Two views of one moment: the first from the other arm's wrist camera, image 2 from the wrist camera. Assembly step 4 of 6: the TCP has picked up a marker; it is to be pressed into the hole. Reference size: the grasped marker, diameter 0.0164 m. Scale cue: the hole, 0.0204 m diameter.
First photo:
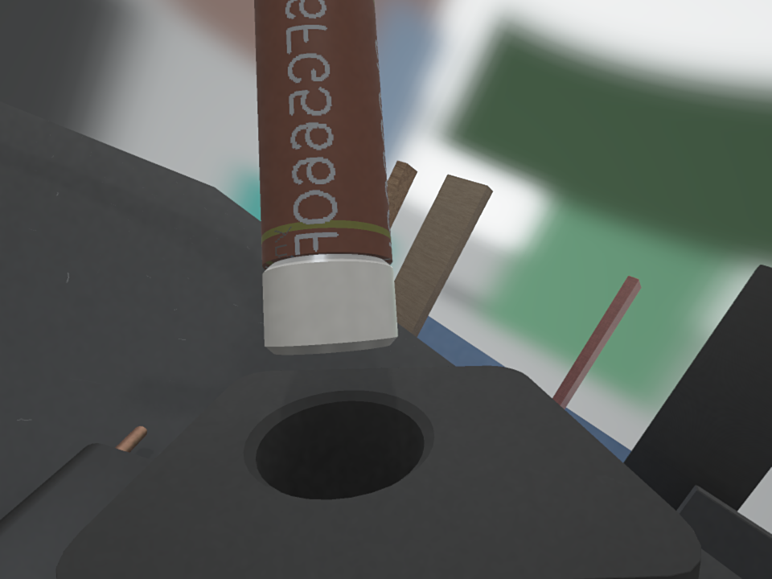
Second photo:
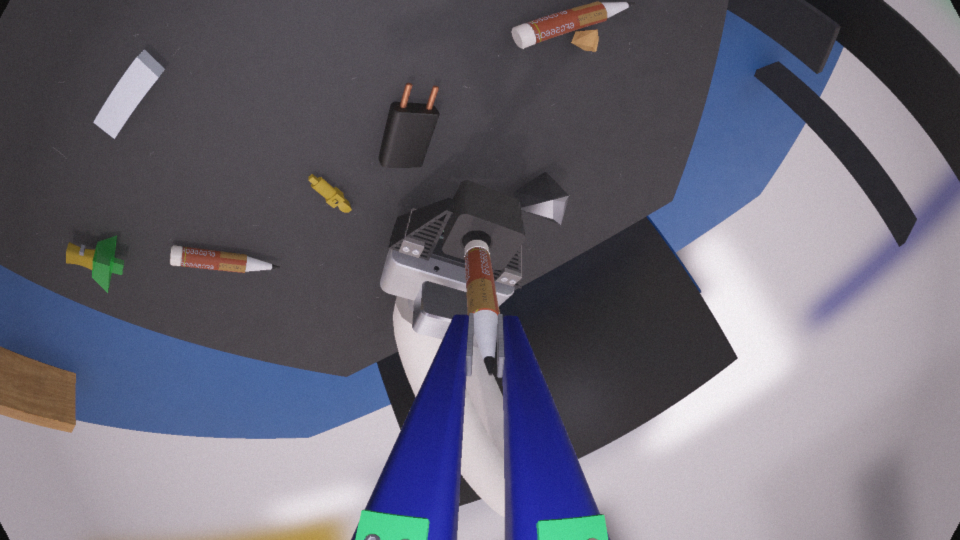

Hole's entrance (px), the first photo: (342, 430)
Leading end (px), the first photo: (333, 348)
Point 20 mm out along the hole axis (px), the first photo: (336, 270)
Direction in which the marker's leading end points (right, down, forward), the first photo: [0.07, 0.99, -0.10]
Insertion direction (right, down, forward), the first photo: [0.02, 0.99, 0.14]
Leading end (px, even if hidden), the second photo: (476, 249)
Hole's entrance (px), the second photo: (476, 242)
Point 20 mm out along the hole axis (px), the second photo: (476, 263)
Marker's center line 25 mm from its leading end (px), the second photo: (478, 270)
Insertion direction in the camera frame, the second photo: [0.00, -0.73, 0.68]
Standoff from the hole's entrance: 9.9 mm
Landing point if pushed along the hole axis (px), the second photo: (476, 240)
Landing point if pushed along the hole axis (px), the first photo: (336, 421)
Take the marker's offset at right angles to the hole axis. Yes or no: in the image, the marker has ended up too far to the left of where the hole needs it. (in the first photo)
Yes
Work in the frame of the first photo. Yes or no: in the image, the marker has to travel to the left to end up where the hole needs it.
No
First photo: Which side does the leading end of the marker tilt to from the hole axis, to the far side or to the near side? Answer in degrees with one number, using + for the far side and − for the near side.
-14.4
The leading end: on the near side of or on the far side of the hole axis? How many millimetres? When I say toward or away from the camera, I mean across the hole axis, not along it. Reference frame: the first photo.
2.2 mm to the far side
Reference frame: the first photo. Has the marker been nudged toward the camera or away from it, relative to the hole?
Away from it
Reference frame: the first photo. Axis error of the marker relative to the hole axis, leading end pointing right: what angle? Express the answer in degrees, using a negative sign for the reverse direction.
0.7
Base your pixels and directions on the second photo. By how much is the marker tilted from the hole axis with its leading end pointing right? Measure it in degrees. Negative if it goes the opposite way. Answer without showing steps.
-3.3
